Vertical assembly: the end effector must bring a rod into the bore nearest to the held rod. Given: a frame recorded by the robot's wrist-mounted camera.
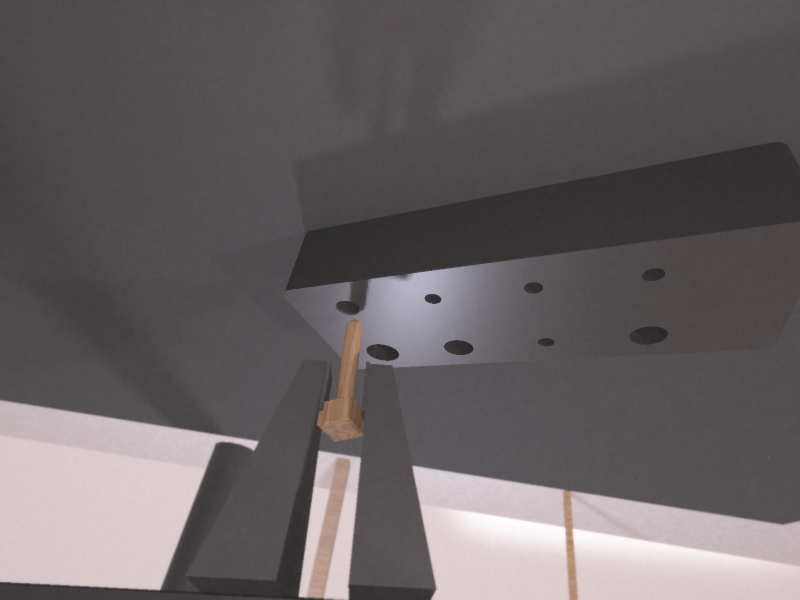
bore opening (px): x=347, y=308
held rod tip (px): x=355, y=322
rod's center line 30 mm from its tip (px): x=343, y=405
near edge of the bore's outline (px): x=349, y=302
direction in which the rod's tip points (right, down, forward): [0.03, -0.70, 0.71]
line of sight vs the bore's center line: 57°
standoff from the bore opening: 2.5 mm
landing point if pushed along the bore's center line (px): x=356, y=315

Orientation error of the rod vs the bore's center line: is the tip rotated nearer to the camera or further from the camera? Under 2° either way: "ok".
further

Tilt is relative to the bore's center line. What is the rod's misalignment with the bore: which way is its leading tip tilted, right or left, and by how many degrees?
Left, 4 degrees

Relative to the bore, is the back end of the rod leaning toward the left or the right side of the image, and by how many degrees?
Toward the right side, 4 degrees

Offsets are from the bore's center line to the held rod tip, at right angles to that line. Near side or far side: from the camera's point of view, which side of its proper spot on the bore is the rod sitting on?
Far side

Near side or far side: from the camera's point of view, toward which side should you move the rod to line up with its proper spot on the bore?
Near side

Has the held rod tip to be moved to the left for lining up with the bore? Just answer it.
yes

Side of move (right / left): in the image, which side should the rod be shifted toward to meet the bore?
Left
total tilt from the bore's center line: 13°
